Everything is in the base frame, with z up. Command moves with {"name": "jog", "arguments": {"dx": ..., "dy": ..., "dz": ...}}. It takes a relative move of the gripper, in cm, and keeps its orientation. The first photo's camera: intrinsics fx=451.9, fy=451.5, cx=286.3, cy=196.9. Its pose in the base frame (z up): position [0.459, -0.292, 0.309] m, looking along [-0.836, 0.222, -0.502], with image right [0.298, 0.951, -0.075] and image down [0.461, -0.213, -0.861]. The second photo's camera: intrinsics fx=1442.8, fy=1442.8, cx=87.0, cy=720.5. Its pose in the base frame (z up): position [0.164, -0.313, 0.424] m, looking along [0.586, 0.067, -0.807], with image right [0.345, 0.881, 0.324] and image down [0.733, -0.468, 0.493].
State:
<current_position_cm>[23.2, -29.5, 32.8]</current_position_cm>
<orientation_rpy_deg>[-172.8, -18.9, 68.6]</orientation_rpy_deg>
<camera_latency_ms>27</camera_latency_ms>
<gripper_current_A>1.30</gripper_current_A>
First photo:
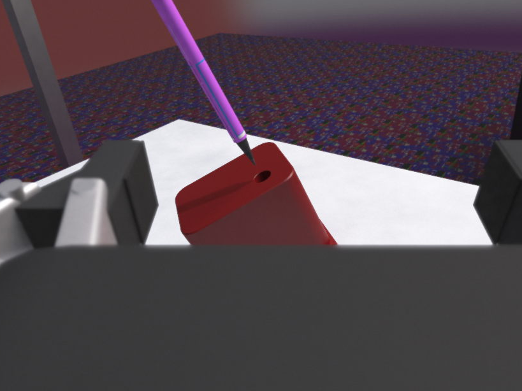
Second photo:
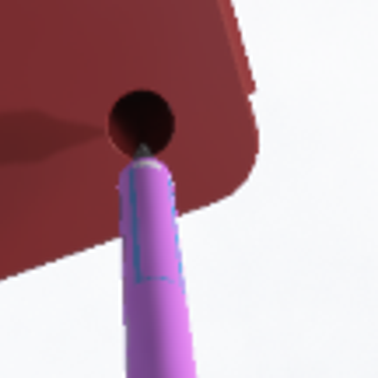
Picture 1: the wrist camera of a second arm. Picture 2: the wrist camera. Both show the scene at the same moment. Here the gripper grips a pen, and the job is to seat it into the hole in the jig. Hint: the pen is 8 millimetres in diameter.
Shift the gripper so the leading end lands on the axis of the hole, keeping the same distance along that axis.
{"name": "jog", "arguments": {"dx": -0.1, "dy": 0.0, "dz": 0.0}}
